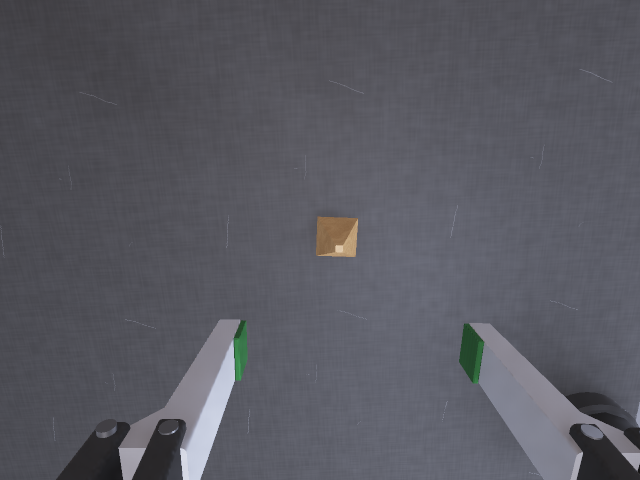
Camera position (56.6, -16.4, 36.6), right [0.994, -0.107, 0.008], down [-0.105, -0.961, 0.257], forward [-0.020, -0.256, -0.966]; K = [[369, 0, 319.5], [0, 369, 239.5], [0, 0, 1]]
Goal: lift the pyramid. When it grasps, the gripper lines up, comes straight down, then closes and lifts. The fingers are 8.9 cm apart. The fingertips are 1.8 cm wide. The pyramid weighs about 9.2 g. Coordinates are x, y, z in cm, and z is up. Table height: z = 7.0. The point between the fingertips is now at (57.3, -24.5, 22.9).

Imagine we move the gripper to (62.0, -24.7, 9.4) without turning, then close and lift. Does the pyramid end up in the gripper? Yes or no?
No

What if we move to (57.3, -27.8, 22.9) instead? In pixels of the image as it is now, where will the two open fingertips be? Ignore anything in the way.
(259, 407) and (461, 409)

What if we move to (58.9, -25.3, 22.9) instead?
(289, 352) and (500, 355)

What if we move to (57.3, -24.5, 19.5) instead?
(259, 305) and (435, 307)

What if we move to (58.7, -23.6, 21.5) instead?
(282, 302) and (481, 305)

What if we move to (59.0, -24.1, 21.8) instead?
(289, 312) and (490, 315)

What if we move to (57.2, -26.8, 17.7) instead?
(268, 327) and (425, 330)

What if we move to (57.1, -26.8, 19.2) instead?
(263, 340) and (431, 343)

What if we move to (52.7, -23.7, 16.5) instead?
(187, 276) and (341, 279)
